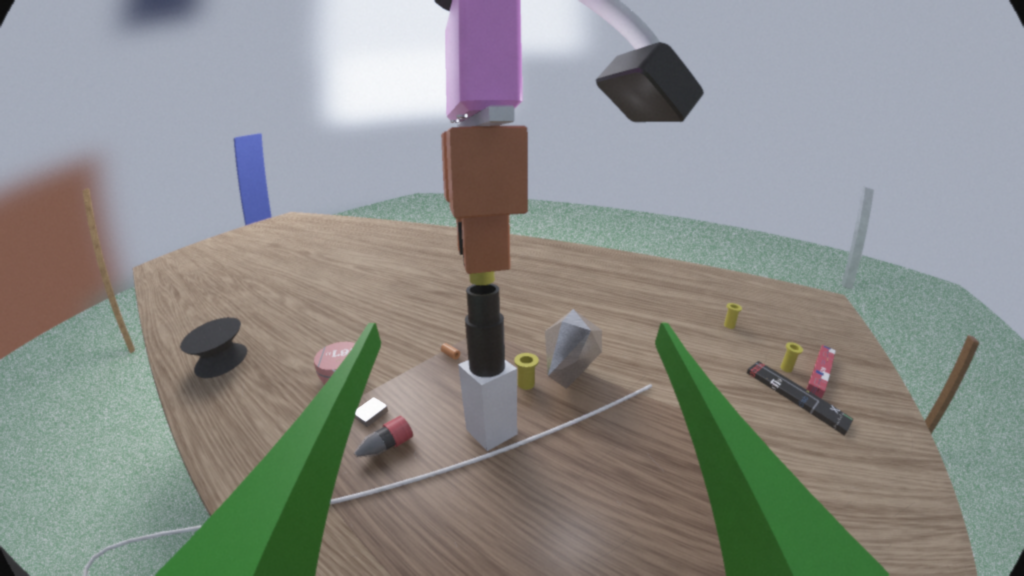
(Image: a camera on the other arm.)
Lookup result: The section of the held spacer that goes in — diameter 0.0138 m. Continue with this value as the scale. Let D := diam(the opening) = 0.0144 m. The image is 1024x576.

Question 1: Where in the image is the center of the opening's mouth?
(482, 289)
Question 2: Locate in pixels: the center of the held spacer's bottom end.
(482, 280)
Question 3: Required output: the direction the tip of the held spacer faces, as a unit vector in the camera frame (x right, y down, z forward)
[0.01, 0.91, 0.41]
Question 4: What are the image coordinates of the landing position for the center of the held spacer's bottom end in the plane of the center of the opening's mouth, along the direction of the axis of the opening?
(482, 285)
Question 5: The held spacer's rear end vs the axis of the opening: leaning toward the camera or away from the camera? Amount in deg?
Toward, 0.6°
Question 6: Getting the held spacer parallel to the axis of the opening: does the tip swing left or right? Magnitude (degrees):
Left, 0.1°
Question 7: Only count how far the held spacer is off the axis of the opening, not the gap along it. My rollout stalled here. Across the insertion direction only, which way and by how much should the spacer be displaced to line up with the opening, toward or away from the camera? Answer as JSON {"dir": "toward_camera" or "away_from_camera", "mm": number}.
{"dir": "toward_camera", "mm": 5.7}
